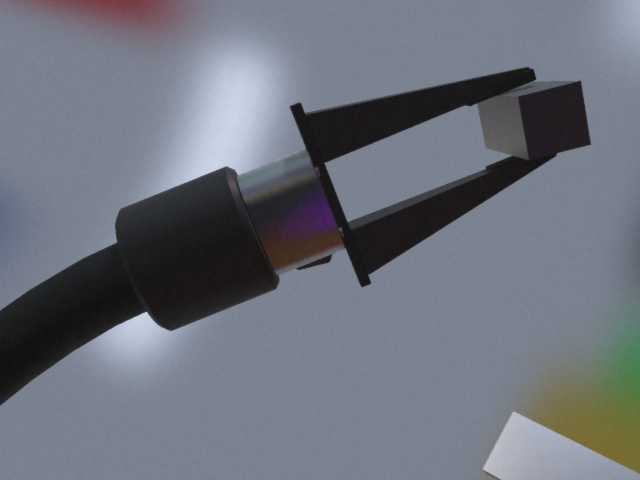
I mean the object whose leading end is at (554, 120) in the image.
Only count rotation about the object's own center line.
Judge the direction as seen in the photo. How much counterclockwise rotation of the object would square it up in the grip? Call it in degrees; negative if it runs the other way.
7.8
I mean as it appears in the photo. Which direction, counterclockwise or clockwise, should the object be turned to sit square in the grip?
Counterclockwise
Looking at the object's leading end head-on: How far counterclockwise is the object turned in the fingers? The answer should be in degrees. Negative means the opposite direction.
-7.8
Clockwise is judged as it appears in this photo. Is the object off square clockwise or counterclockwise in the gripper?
Clockwise
